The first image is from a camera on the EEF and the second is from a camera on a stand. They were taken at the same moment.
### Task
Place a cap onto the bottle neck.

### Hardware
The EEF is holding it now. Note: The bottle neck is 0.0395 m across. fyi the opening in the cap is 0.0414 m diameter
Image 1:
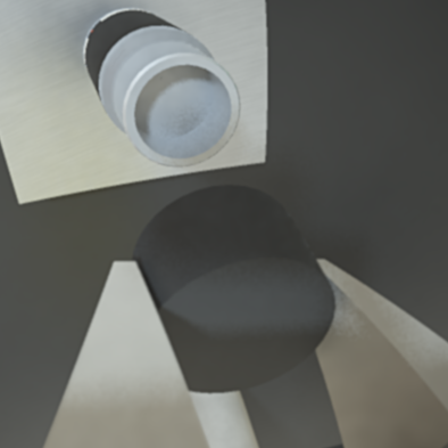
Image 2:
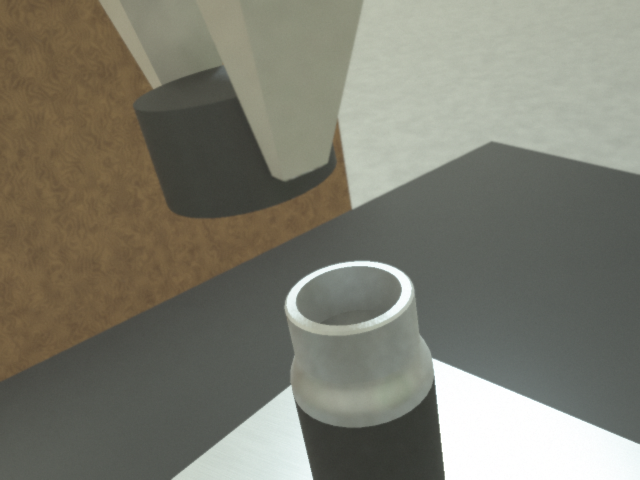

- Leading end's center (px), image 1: [216, 258]
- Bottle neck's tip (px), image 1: [184, 113]
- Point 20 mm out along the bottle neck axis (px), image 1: [204, 138]
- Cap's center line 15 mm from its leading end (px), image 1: [231, 300]
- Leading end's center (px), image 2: [252, 180]
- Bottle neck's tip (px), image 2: [348, 293]
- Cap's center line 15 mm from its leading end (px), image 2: [236, 124]
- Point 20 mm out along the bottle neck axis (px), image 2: [338, 235]
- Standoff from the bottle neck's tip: 4.57 cm
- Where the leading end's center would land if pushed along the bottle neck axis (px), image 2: [284, 324]
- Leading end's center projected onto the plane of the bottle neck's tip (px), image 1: [172, 174]
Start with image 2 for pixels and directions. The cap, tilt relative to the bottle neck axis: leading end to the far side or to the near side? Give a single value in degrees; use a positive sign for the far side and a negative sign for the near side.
-3
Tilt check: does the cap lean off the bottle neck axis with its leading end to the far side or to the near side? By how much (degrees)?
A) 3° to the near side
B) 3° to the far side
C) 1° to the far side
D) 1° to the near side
A
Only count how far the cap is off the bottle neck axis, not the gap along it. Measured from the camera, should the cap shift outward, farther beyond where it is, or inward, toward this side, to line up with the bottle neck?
Outward
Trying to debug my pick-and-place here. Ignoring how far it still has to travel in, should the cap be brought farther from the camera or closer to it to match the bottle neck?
Farther
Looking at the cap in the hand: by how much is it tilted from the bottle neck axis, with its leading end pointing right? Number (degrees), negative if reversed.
+3
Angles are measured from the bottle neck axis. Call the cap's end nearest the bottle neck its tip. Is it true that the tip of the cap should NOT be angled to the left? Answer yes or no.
no
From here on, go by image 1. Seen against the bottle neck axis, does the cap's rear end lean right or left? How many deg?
Left, 4°
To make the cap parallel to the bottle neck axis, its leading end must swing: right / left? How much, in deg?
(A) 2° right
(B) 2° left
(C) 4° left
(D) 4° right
C
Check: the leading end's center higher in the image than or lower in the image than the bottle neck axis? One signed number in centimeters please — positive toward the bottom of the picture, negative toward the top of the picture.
+2.23
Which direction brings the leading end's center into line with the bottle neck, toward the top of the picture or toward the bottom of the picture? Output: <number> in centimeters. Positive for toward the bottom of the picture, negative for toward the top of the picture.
-2.23
